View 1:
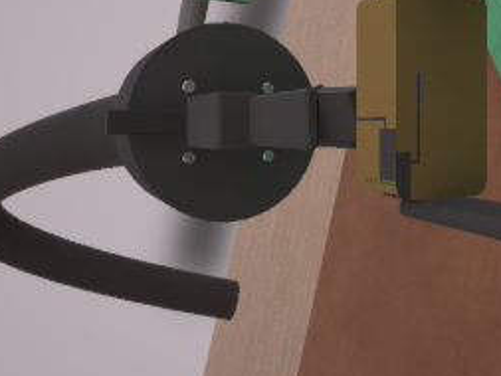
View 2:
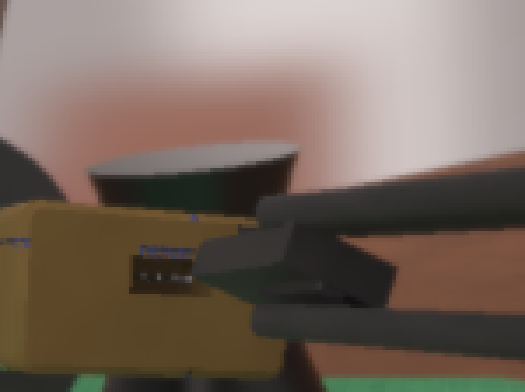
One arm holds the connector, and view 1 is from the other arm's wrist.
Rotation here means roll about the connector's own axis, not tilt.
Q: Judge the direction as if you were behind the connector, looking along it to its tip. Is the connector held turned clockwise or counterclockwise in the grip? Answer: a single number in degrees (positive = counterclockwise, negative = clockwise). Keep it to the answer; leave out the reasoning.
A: -20

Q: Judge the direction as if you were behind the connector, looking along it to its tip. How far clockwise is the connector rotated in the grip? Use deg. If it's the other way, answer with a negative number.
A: 20

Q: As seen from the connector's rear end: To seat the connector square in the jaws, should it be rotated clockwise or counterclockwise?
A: counterclockwise

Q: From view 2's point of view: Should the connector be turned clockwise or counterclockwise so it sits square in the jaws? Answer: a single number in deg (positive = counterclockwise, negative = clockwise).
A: 20
